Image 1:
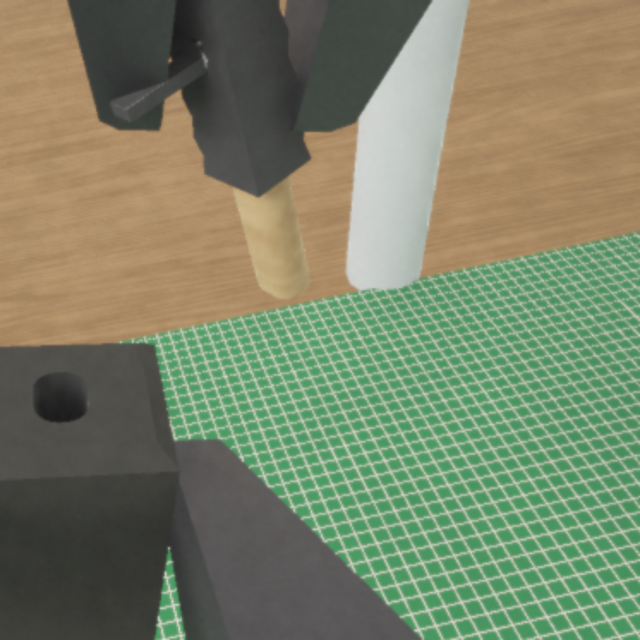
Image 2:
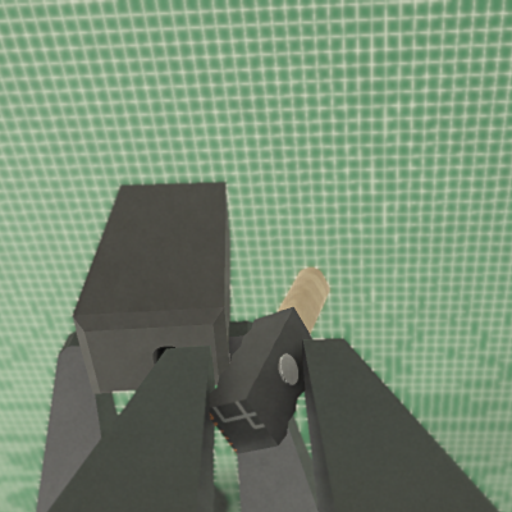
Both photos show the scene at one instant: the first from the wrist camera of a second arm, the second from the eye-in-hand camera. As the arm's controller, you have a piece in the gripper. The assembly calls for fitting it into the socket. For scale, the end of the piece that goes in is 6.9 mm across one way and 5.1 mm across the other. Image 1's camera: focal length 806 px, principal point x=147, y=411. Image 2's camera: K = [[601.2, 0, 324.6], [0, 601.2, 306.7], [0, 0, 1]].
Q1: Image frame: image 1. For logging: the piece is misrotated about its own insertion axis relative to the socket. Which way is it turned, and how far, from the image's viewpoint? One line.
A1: counterclockwise 29 degrees

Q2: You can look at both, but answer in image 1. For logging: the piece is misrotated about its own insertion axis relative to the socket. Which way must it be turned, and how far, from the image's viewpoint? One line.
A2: clockwise 29 degrees

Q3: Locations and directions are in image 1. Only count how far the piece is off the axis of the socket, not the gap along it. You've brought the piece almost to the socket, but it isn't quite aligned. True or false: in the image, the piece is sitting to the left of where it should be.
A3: False

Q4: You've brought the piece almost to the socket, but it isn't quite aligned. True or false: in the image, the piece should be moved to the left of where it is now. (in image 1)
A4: True

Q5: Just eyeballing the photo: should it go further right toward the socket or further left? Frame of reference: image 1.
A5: It should go further left.

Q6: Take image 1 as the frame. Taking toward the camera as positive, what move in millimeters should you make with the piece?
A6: 24.1 mm

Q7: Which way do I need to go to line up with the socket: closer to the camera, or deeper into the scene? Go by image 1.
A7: Closer to the camera.

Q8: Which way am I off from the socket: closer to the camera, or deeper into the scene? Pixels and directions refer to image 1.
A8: Deeper into the scene.

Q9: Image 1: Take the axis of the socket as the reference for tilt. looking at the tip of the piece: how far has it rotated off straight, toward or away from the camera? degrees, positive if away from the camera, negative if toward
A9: +5°

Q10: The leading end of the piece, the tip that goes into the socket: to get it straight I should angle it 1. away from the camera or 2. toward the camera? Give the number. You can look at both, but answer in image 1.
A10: 2

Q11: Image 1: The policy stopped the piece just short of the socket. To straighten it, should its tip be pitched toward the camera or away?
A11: Its tip should be pitched toward the camera.

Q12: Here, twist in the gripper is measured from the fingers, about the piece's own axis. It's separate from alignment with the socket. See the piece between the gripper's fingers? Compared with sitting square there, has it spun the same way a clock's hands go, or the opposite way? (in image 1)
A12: It has spun the opposite way to a clock's hands, by 29°.

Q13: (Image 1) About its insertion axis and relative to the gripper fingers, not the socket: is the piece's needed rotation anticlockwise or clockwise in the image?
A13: clockwise

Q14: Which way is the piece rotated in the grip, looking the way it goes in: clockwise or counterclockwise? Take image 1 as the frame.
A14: counterclockwise

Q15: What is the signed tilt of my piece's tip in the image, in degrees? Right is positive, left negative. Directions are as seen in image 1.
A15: 21°

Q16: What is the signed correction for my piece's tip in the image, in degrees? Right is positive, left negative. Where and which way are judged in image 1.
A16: -21°

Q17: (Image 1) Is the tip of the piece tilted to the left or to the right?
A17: The tip is tilted to the right.
